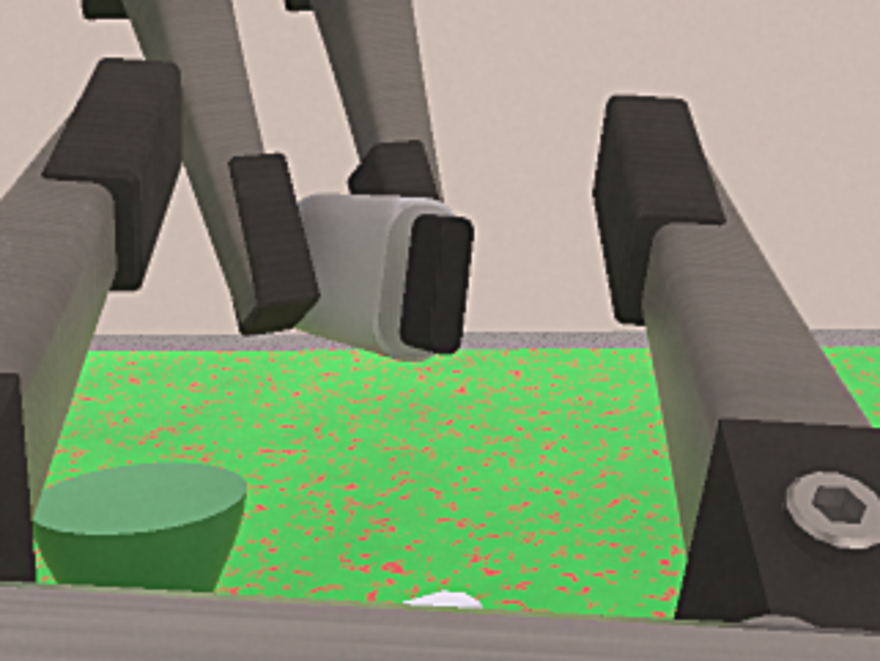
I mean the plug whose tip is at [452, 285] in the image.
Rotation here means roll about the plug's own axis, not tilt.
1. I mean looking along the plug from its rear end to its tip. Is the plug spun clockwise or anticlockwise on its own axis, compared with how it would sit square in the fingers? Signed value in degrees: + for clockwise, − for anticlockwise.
-13

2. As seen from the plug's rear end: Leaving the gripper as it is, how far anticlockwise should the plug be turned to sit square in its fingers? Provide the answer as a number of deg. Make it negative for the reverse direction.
-13

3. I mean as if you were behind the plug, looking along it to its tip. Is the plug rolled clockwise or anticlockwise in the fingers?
Anticlockwise
